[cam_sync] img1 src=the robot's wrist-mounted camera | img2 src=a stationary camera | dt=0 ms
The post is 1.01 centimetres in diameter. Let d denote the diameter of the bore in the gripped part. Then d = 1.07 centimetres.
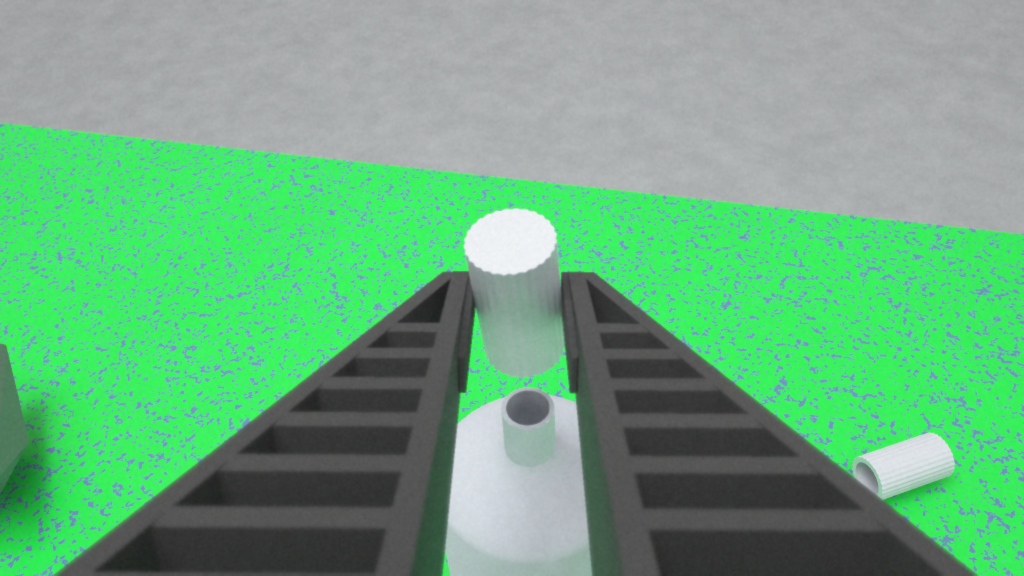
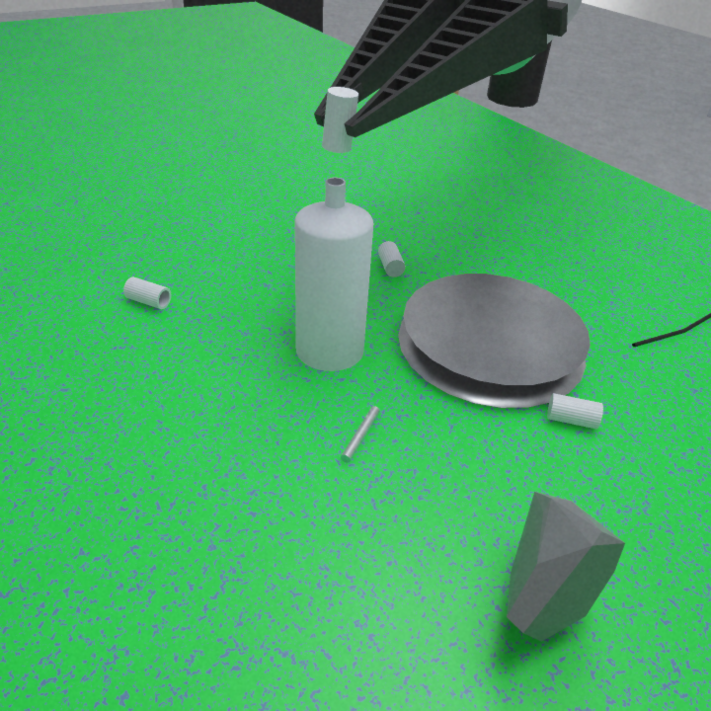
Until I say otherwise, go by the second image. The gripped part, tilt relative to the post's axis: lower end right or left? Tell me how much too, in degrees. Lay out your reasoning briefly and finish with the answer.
Lower end at (336, 147)
20 mm back along its center line: (341, 104)
If it were straight, that would be at (338, 104)
The difference has a component of 3.7 px right
At about 2.18 px/mm, that's 3.7 / 2.18 = 1.7 mm
Its rear end leans asin(1.7 / 20) = 5° that way, so its lower end points left
Final answer: 5° left
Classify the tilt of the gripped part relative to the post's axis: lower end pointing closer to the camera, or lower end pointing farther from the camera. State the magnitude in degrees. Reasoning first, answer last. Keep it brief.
If it were straight, the gripped part would be seen about 68° from end-on
It's seen about 69° from end-on
Its rear end leans 69 - 68 = 1° farther from the camera, so its lower end points closer to the camera
Final answer: 1° closer
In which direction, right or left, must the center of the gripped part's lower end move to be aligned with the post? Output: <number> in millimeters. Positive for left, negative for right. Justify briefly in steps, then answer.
Lower end at (336, 147), post at (335, 181)
Gap along the axis ≈ 17.5 mm
Pushed straight on, it lands at (335, 181)
Its miss has a component of 0.2 px left
Scale that way ≈ 2.02 px/mm
Offset = 0.2 / 2.02 = 0.1 mm
Final answer: -0.1
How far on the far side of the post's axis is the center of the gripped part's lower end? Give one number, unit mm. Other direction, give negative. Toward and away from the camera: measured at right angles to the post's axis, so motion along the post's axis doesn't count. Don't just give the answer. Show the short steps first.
The second image: lower end at (336, 147), post at (335, 181)
The first image: lower end at (524, 344), post at (527, 407)
Let g be the gap along the axis, d the offset away from the second image's camera, and s the offset to the right in the second image
s ≈ -0.1 mm
In the second image it looks 15.9 mm out along the axis: 0.91 g + 0.42 d = 15.9
In the first image it looks 10.9 mm out along the axis: 0.61 g - 0.59 d - 0.53 s = 10.9
Solving: g = 17.6 mm, d = -0.2 mm
Final answer: -0.2
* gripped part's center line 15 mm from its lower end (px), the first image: (516, 287)
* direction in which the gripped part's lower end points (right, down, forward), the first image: [0.10, 0.67, 0.74]
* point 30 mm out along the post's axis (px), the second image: (337, 121)
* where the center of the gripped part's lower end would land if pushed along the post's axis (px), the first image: (527, 406)
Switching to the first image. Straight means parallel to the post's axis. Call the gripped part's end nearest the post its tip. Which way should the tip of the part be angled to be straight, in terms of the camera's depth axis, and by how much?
Toward the camera, 4°
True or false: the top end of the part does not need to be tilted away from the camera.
False
